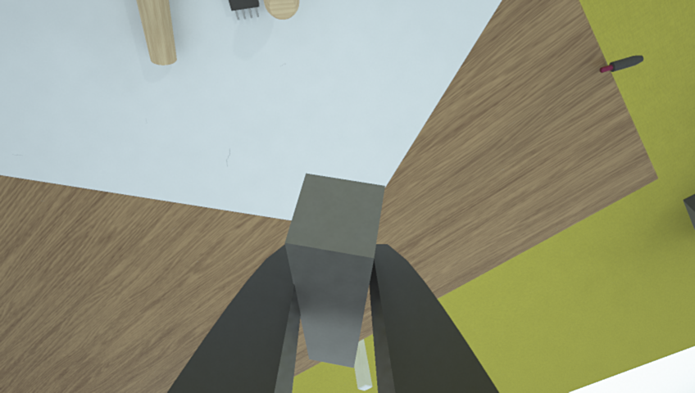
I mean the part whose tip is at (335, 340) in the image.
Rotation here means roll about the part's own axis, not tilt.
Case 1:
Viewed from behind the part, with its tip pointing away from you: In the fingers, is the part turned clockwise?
Yes

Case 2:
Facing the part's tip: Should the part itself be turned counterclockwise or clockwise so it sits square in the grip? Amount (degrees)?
Clockwise, 10 degrees

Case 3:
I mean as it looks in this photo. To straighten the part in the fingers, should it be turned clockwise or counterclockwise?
Counterclockwise
